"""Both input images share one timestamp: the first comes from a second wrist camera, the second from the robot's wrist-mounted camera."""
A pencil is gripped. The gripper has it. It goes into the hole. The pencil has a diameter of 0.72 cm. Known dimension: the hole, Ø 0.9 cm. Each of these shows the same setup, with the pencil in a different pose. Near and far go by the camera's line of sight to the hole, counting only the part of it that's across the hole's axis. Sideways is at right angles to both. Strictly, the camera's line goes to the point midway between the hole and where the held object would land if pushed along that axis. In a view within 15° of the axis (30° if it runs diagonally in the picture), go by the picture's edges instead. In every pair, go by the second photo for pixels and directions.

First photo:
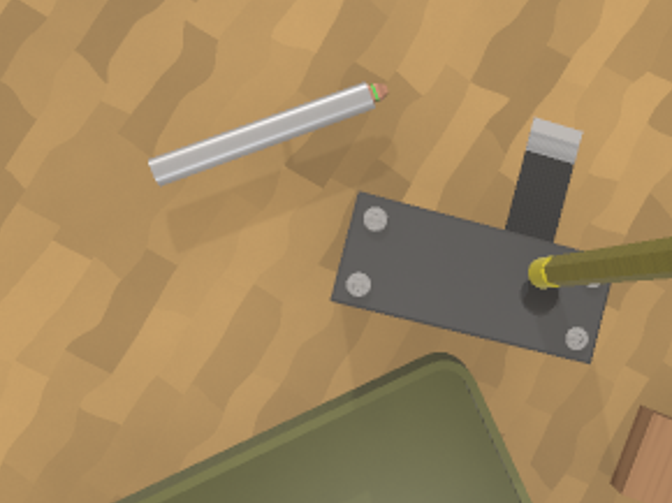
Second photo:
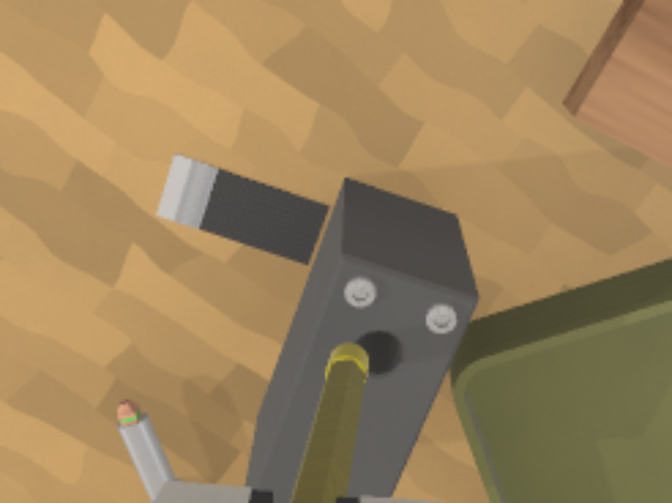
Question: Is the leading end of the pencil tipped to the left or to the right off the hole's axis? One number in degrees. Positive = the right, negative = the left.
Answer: 3

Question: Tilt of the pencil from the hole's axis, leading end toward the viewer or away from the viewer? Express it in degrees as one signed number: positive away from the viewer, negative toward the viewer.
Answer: 12
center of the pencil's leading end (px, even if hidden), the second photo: (349, 360)
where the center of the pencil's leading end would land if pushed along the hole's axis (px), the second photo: (349, 354)

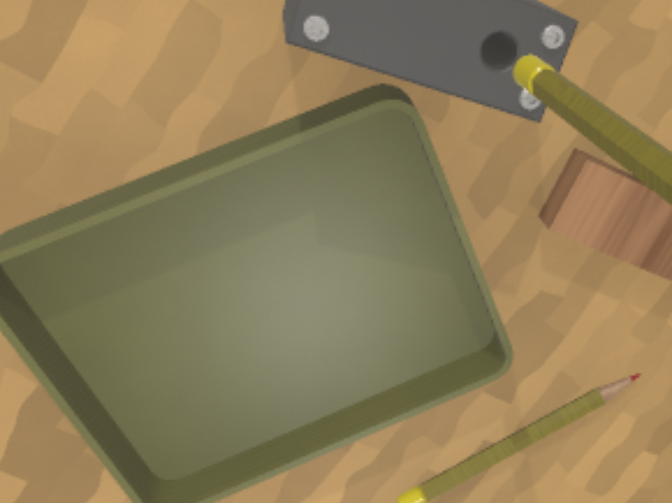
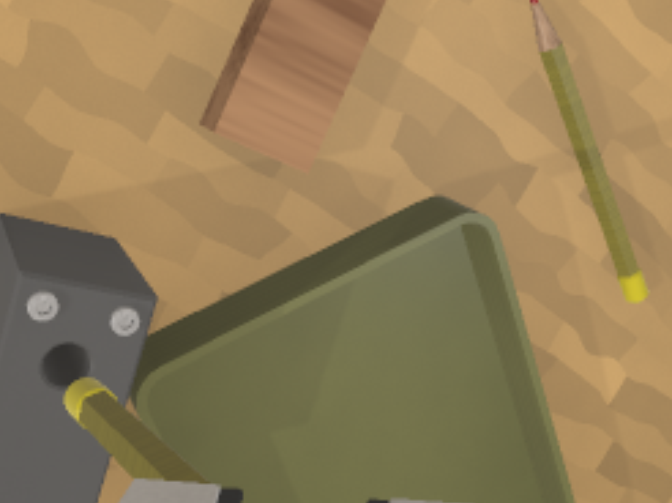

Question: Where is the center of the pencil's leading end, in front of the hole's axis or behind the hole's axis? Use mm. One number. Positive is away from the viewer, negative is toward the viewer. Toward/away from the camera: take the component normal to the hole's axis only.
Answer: -1.4

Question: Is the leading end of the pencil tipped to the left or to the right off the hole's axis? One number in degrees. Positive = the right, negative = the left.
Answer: -8

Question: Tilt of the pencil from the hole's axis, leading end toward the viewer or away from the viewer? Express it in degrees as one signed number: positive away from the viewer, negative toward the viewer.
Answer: 7
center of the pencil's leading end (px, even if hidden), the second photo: (84, 396)
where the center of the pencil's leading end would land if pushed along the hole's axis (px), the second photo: (68, 358)

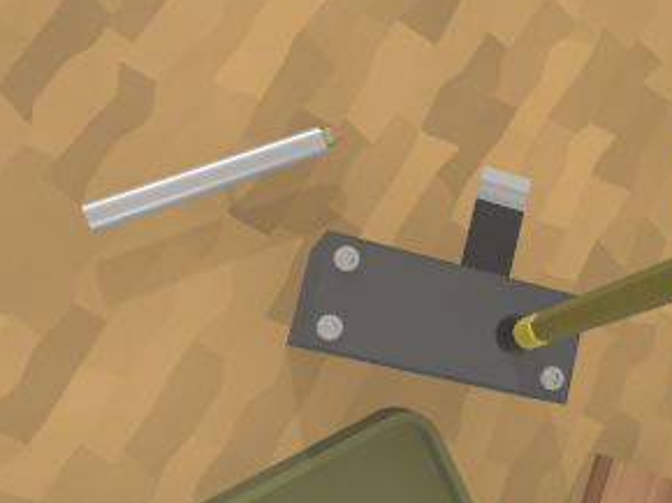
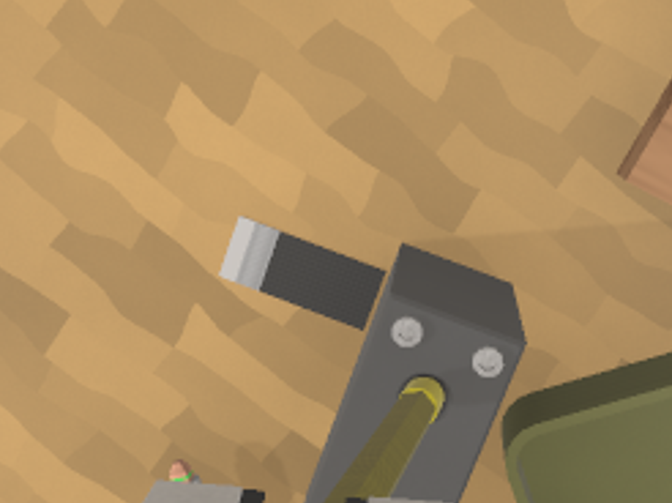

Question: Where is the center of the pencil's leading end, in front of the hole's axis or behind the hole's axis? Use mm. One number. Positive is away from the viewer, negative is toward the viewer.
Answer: -1.7

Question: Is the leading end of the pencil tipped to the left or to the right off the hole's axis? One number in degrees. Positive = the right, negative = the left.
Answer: 8

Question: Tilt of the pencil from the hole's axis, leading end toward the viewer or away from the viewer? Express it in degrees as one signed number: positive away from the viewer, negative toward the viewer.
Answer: 6
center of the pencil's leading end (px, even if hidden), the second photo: (424, 395)
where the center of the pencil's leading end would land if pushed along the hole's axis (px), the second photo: (425, 389)

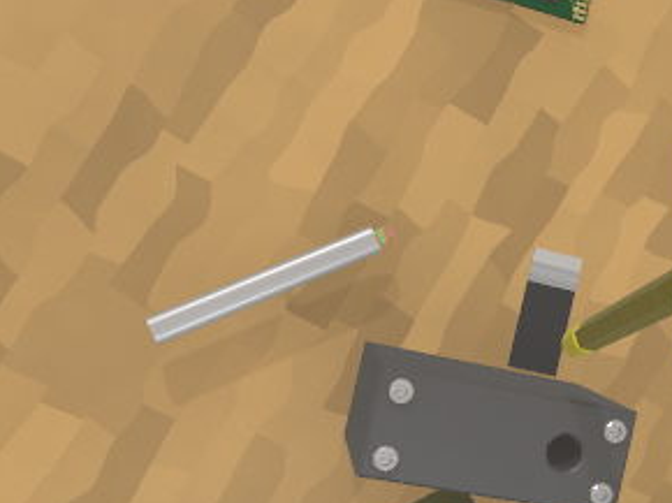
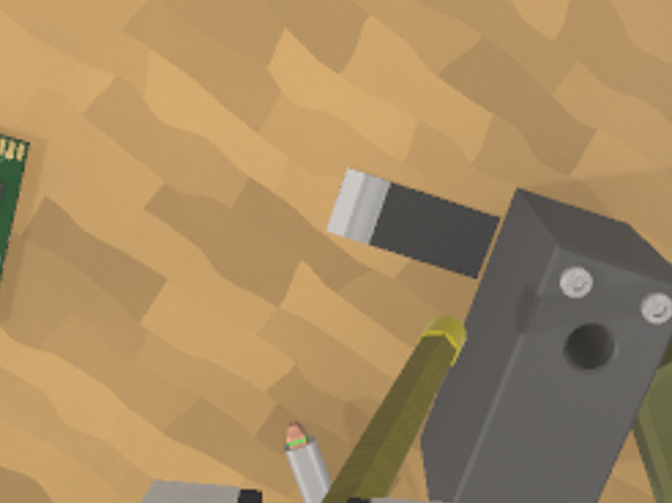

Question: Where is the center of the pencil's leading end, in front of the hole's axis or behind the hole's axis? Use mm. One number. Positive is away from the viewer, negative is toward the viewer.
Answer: -14.9

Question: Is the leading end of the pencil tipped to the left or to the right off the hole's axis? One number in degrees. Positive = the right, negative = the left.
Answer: 14

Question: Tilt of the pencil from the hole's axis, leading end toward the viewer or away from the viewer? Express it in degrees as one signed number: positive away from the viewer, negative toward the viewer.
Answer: 8
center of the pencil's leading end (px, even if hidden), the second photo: (446, 332)
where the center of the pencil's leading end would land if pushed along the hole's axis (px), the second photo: (445, 327)

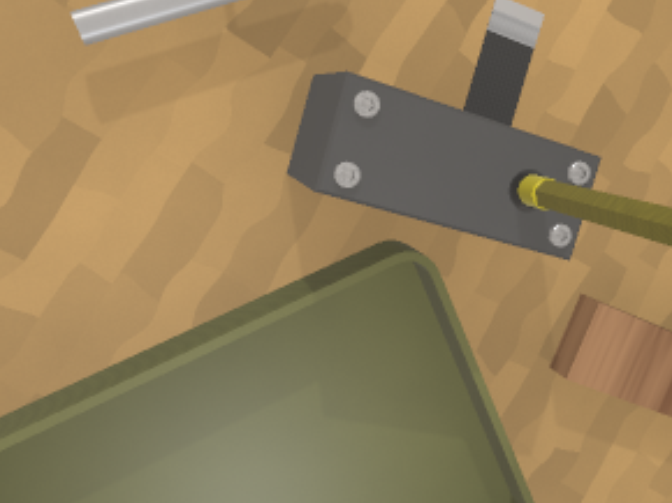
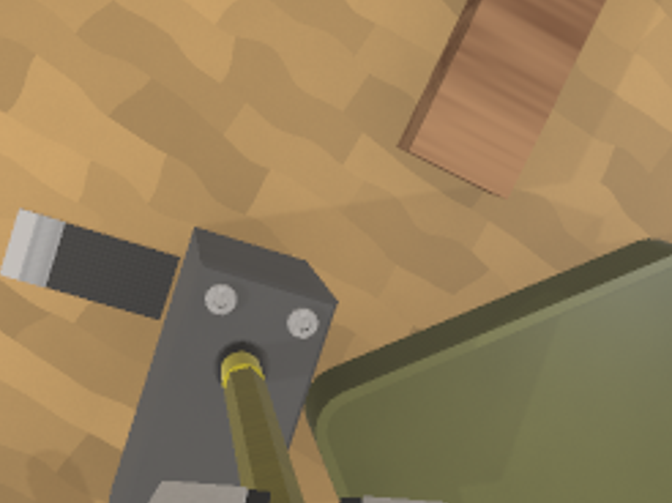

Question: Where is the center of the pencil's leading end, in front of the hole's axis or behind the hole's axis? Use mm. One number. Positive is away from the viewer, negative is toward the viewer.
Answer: 0.1

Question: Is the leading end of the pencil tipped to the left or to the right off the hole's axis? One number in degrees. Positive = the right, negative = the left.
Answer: 0

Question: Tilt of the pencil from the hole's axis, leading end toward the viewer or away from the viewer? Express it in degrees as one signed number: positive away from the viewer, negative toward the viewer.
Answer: 0
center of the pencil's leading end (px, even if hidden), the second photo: (240, 369)
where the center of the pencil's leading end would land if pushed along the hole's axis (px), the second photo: (239, 367)
